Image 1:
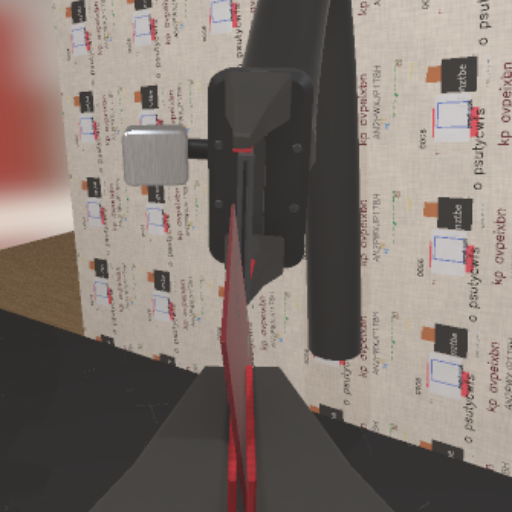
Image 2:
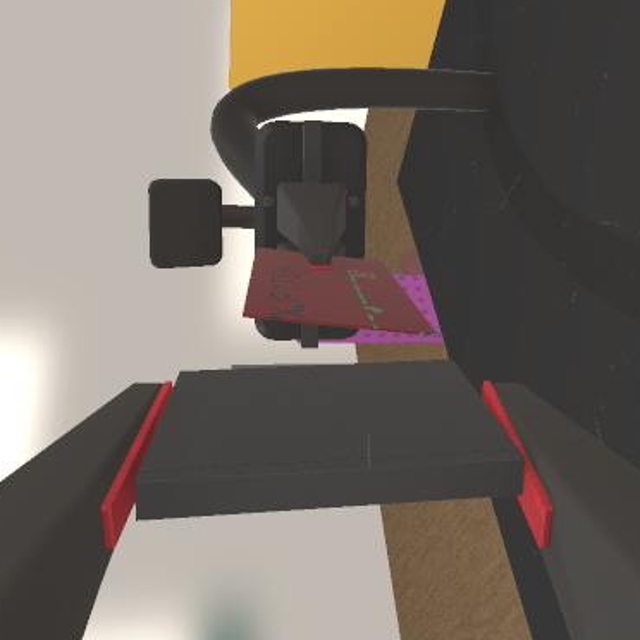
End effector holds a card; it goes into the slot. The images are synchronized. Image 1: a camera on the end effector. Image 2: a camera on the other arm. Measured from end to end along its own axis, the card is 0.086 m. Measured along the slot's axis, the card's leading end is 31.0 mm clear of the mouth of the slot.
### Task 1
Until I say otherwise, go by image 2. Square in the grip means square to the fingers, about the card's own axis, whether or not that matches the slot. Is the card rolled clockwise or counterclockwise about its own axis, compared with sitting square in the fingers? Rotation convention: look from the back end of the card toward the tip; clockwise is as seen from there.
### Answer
counterclockwise
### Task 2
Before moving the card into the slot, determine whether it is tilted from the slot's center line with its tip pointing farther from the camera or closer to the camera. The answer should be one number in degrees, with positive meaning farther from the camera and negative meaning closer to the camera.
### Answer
0
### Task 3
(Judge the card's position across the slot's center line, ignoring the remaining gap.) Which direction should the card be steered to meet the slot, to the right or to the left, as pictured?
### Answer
It should be steered to the left.
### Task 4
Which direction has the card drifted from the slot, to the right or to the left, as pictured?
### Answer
It has drifted to the right.
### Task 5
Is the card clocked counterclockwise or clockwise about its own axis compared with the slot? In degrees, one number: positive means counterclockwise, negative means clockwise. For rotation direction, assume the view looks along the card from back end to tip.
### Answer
+8
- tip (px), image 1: [242, 281]
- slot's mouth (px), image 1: [244, 230]
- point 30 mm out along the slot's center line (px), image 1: [244, 257]
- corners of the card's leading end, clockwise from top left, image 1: [231, 208], [234, 208], [252, 350], [249, 350]
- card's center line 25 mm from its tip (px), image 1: [242, 316]
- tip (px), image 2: [341, 325]
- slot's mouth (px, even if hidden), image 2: [319, 378]
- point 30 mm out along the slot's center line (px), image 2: [311, 329]
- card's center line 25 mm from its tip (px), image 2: [333, 298]
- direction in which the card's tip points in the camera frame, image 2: [0.09, 0.13, -0.99]
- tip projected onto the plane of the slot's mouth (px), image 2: [356, 374]
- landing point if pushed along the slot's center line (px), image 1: [242, 250]
